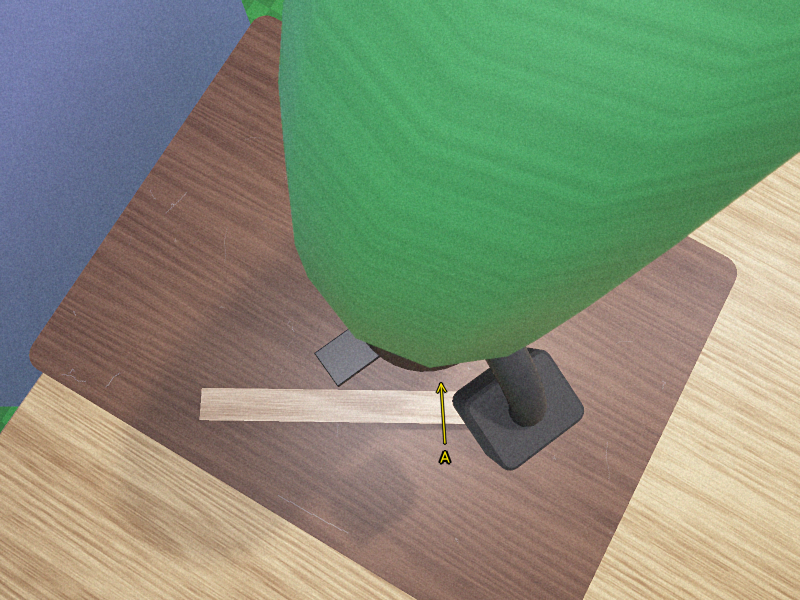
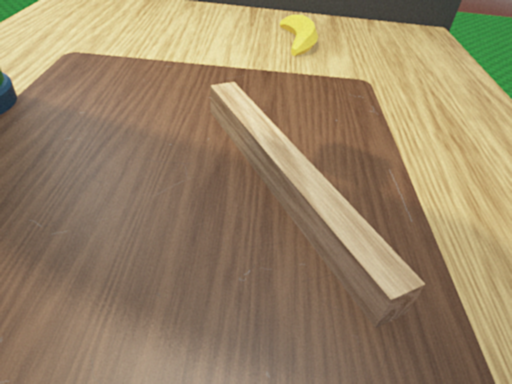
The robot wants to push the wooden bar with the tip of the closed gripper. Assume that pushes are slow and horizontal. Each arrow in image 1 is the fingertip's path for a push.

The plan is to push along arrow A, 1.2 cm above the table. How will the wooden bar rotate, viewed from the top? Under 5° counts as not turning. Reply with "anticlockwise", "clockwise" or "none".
anticlockwise
